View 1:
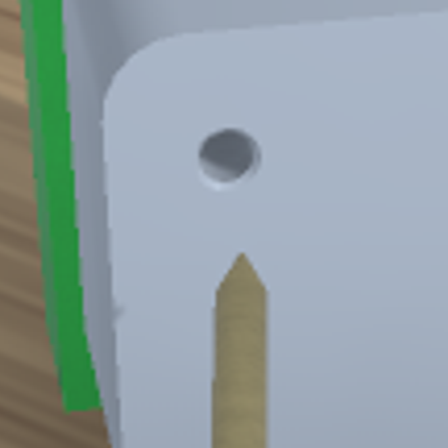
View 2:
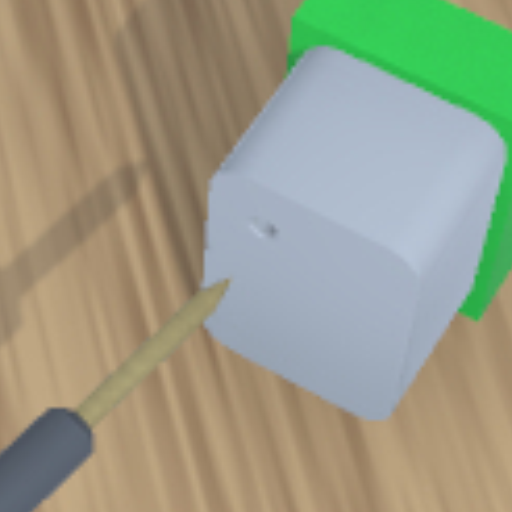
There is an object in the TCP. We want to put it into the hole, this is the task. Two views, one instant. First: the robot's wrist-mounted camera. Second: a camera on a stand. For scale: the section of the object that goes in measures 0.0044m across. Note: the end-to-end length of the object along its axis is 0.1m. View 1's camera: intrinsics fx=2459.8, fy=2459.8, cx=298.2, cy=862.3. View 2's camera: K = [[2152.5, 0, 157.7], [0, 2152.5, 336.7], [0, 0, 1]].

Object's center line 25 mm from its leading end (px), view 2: (130, 373)
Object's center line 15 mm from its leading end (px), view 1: (240, 356)
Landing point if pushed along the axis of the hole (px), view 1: (223, 199)
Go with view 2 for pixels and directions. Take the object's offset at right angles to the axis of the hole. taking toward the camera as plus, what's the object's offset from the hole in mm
-4 mm
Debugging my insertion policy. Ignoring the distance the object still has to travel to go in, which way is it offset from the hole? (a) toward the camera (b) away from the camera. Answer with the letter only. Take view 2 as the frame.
b
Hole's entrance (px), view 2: (262, 227)
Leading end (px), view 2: (230, 278)
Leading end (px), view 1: (242, 256)
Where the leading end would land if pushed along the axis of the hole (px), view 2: (258, 239)
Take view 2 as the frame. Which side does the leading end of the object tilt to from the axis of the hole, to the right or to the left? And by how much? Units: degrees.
10° right
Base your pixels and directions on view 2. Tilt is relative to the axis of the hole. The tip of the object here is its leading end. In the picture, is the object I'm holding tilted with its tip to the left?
No
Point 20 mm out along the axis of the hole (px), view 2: (201, 313)
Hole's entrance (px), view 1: (227, 160)
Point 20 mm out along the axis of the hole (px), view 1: (268, 284)
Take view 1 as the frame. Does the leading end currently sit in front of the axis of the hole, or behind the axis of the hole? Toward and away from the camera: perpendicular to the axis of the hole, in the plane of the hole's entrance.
Behind
